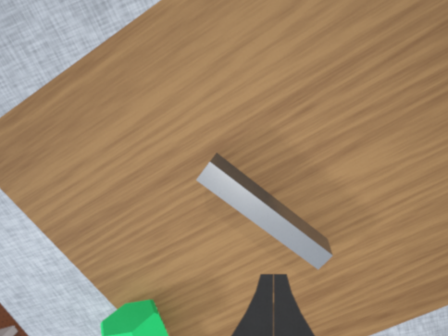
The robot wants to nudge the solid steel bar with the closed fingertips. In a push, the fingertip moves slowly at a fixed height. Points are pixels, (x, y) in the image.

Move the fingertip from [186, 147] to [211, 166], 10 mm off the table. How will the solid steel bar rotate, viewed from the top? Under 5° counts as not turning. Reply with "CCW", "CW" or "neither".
neither
